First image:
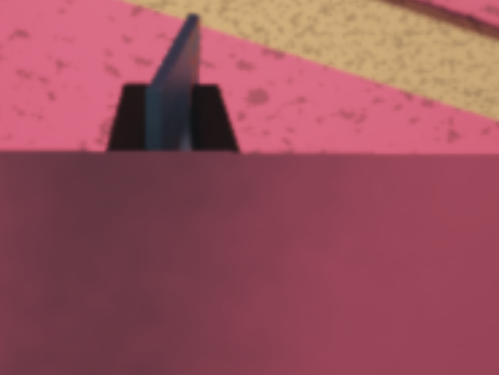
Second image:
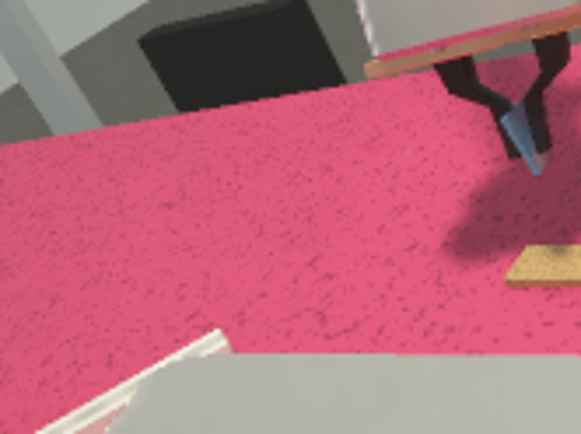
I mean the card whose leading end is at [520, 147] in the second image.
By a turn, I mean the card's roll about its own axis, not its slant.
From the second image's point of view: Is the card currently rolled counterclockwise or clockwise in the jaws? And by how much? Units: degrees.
counterclockwise, 16 degrees
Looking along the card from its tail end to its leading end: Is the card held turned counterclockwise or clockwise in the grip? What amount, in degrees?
clockwise, 16 degrees
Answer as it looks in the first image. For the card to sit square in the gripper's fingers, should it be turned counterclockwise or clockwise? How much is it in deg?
counterclockwise, 16 degrees
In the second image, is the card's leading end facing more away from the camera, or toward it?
toward
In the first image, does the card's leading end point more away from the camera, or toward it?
away
